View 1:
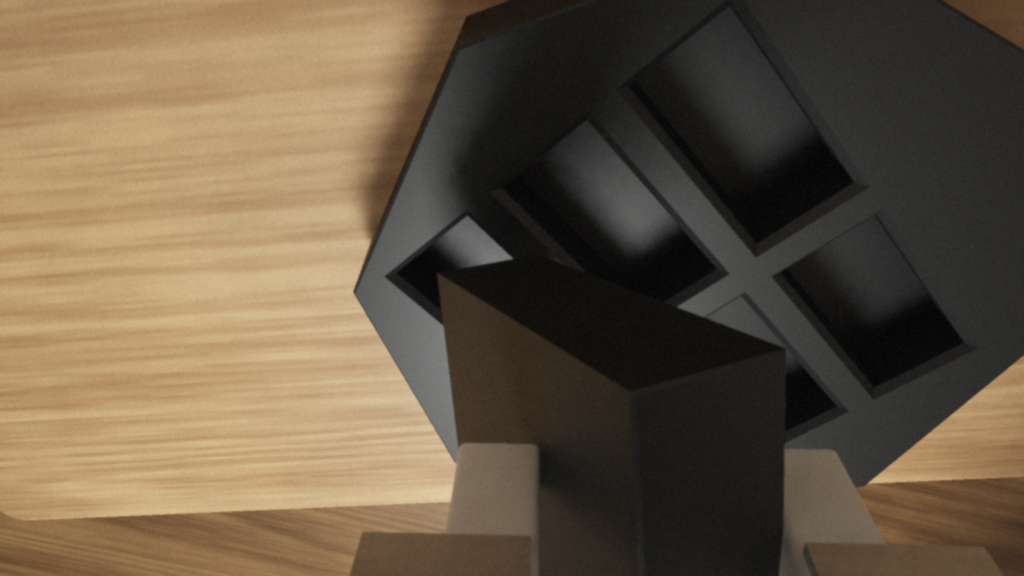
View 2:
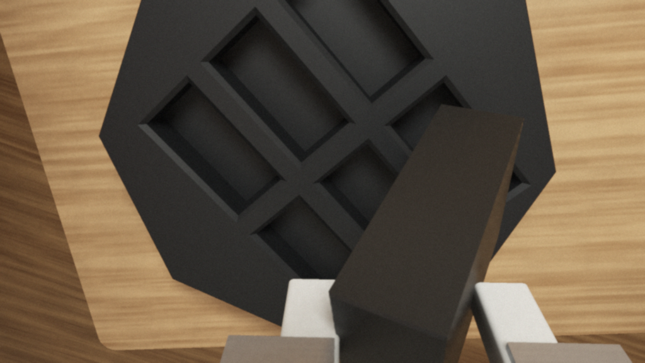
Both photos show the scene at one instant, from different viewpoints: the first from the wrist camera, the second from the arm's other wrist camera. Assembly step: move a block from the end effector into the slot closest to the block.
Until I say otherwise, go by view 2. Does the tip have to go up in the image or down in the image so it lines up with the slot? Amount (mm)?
up, 0.1 mm

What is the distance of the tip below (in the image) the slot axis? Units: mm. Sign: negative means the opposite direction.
0.1

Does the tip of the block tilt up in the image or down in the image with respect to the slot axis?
up

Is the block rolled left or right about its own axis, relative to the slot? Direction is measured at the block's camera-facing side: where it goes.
right

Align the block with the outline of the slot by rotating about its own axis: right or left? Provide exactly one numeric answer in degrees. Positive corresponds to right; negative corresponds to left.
-41

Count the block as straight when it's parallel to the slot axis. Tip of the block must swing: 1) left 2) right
1

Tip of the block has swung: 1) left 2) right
2
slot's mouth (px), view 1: (501, 313)
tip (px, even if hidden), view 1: (498, 368)
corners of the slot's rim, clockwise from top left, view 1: (395, 277), (466, 219), (601, 346), (530, 391)
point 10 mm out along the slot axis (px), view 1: (500, 337)
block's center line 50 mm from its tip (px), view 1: (607, 456)
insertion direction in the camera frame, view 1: [0.03, -0.58, 0.81]
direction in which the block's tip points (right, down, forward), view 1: [-0.40, -0.21, 0.89]
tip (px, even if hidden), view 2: (472, 174)
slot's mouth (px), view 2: (458, 156)
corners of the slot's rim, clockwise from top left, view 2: (390, 126), (444, 82), (524, 184), (470, 221)
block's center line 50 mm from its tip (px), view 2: (425, 283)
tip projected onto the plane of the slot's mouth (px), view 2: (458, 156)
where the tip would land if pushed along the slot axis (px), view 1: (501, 312)
